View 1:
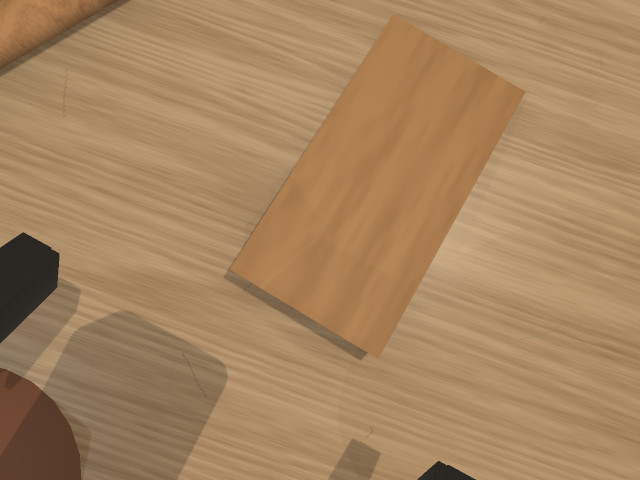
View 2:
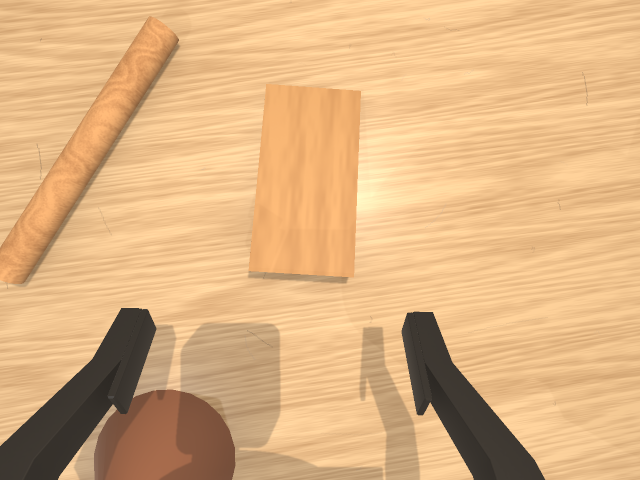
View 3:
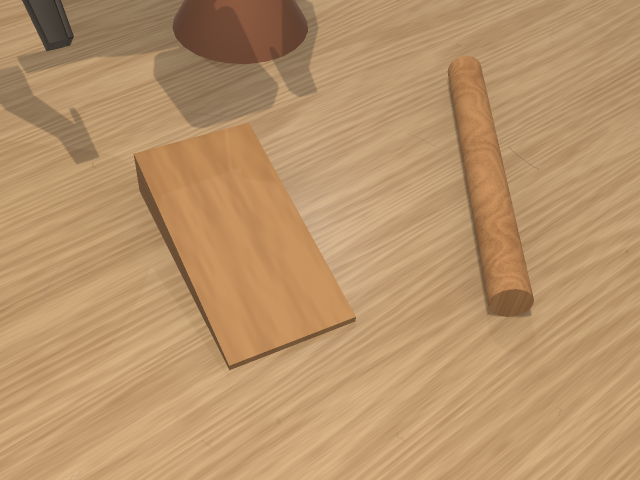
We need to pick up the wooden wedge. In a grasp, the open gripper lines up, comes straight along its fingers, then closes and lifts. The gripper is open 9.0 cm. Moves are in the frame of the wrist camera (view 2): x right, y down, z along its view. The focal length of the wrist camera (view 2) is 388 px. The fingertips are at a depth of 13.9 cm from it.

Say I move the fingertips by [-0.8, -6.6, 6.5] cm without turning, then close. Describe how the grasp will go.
It's held firmly, and lifts cleanly.

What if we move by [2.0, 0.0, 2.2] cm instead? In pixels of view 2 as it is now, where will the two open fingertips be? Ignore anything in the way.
[224, 307] and [440, 310]

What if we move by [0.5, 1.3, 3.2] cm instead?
[195, 332] and [399, 334]

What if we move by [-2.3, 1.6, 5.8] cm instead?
[156, 326] and [333, 328]

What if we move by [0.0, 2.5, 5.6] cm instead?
[200, 346] and [380, 348]

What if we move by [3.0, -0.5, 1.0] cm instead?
[243, 299] and [475, 302]

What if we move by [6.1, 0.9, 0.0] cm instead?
[323, 343] and [571, 346]

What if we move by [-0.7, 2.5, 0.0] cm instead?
[132, 388] and [384, 390]

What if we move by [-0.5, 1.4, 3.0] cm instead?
[170, 337] and [377, 339]
